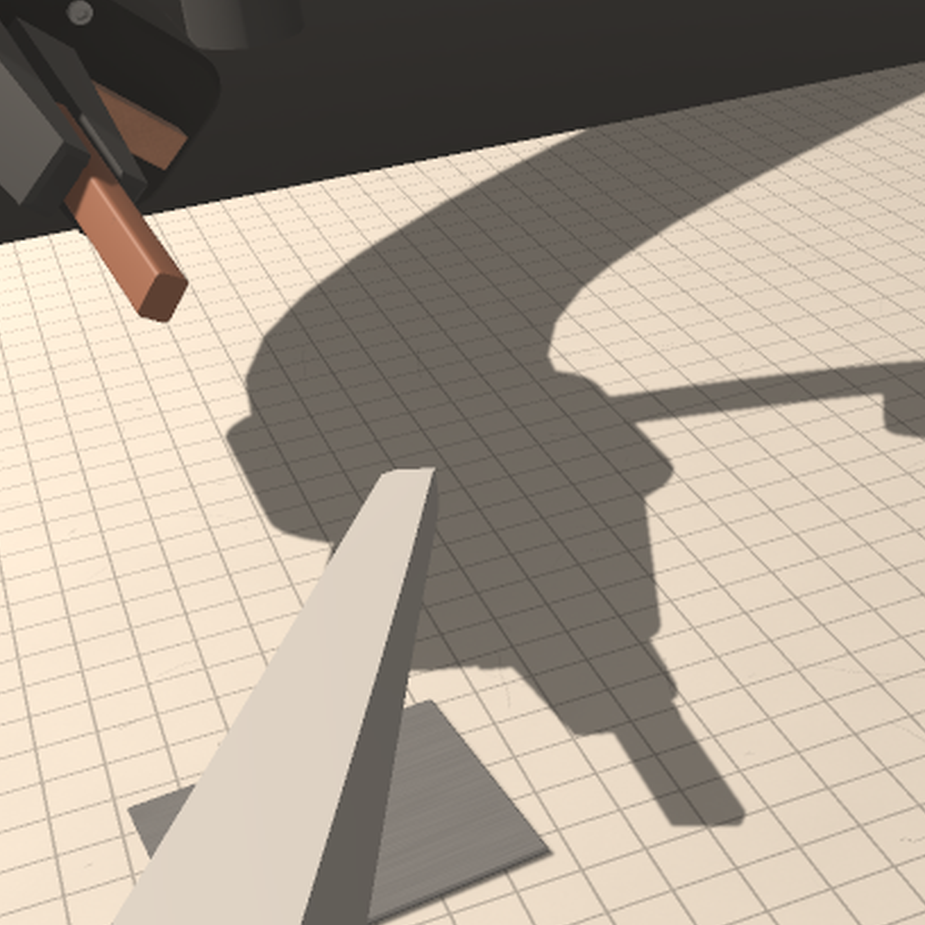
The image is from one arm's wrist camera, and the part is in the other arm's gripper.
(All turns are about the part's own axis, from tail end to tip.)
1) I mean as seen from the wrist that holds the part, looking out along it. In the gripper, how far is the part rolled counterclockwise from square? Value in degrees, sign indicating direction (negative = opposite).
-10

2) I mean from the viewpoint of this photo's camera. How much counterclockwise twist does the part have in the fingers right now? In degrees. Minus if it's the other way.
10

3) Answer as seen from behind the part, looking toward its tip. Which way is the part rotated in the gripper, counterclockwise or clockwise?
Clockwise

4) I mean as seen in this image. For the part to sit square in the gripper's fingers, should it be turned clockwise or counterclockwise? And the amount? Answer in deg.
Clockwise, 10°
